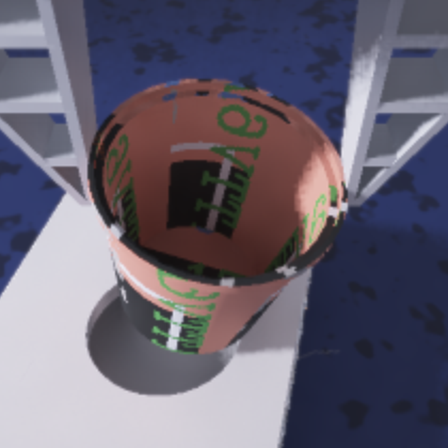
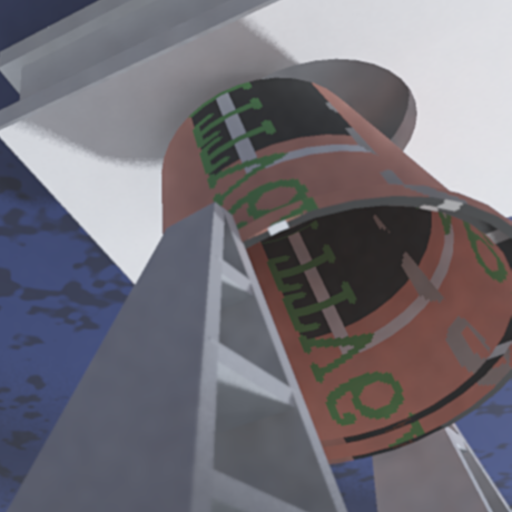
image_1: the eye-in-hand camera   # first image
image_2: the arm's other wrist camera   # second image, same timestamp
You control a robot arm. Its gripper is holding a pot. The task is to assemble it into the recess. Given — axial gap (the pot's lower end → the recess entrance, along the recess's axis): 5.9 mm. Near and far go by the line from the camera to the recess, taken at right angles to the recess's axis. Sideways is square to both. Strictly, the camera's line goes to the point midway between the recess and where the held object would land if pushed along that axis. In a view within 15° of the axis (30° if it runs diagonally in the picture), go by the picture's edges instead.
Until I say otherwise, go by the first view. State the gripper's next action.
Swing the pot's tail end 8 degrees left and 12 degrees away from the camera, pivoting on its leading end. Shift the pot 0.006 m left and 0.005 m towards the camera. Then push it straight in.
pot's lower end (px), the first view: (192, 285)
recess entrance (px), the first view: (164, 326)
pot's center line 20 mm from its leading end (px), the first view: (205, 233)
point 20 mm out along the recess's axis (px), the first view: (158, 261)
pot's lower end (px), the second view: (259, 168)
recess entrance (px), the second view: (306, 141)
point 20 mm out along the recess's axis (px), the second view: (334, 240)
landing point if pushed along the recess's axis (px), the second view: (253, 141)
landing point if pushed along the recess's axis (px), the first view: (192, 303)
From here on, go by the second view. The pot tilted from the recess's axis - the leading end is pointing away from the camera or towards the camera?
away
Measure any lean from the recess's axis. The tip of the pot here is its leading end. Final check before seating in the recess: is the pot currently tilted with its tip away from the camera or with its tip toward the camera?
It is tilted with its tip 13° away from the camera.
